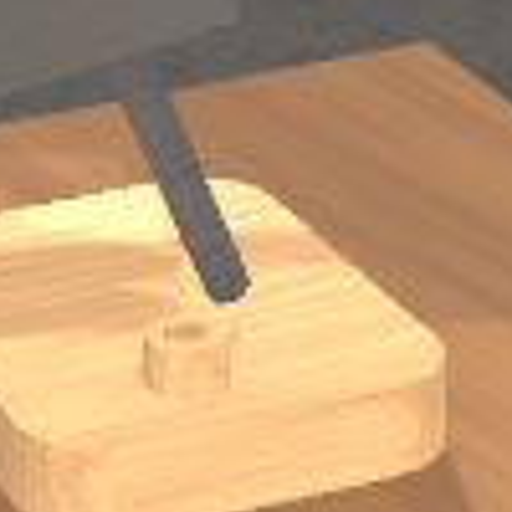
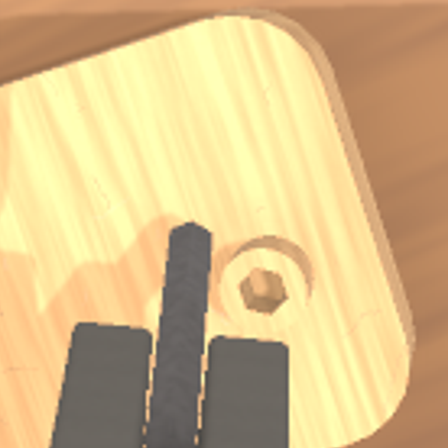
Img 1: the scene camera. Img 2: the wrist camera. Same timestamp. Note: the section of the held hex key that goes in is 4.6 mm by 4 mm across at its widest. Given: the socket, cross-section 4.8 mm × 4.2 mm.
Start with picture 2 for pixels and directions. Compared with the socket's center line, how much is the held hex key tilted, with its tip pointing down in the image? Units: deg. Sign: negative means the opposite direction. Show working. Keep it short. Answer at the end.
Tip at [190, 239]
20 mm back along its center line: [177, 370]
If it were straight, that would be at [144, 294]
The difference has a component of 77.8 px down in the image
At about 11.75 px/mm, that's 77.8 / 11.75 = 6.6 mm
Its back end leans asin(6.6 / 20) = 19° that way, so its tip points up in the image
So: -19
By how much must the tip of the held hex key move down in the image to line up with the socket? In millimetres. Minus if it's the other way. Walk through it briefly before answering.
Tip at [190, 239], socket at [262, 291]
Gap along the axis ≈ 0.8 mm
Pushed straight in, it lands at [192, 237]
Its miss has a component of 49.5 px up in the image
Scale that way ≈ 10.41 px/mm
Offset = 49.5 / 10.41 = 4.8 mm
So: 4.8
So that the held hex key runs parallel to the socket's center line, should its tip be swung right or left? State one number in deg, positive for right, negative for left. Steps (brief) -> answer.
Tip at [190, 239]
20 mm back along its center line: [177, 370]
If it were straight, that would be at [144, 294]
The difference has a component of 30.2 px right
At about 12.08 px/mm, that's 30.2 / 12.08 = 2.5 mm
Its back end leans asin(2.5 / 20) = 7° that way, so its tip points left
So: 7
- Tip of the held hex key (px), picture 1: [230, 292]
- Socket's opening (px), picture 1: [186, 331]
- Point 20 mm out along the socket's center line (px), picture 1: [179, 136]
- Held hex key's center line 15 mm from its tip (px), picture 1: [175, 168]
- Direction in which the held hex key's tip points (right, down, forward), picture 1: [0.37, 0.76, 0.54]
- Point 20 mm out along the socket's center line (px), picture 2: [227, 353]
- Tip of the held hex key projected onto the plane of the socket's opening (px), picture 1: [230, 299]
